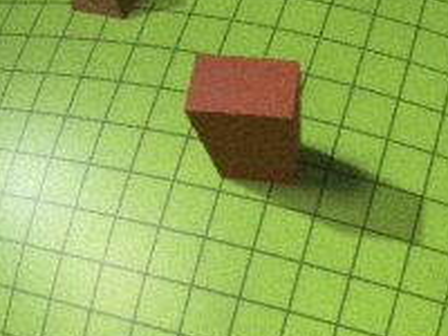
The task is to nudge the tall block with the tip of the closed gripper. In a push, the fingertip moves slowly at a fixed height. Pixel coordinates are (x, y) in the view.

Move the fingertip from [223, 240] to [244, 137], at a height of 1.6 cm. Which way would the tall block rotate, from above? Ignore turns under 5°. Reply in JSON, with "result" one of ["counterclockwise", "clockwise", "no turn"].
{"result": "clockwise"}

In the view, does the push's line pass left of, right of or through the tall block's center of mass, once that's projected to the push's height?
Left of it

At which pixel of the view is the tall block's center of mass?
[253, 128]

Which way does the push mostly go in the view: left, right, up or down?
up
